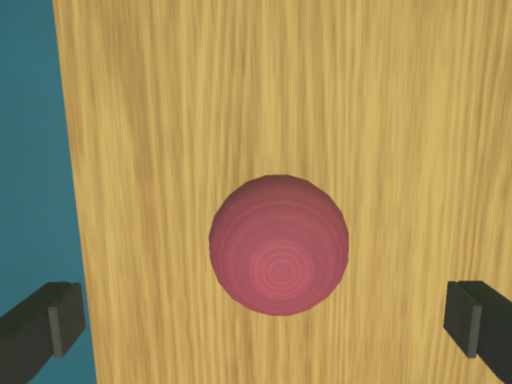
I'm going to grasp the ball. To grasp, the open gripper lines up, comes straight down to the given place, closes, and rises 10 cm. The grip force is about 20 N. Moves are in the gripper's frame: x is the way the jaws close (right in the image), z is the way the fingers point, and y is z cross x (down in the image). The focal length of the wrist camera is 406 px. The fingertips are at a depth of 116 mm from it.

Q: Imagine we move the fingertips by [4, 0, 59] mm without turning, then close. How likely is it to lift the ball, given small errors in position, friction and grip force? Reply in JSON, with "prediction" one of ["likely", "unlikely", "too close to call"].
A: {"prediction": "likely"}
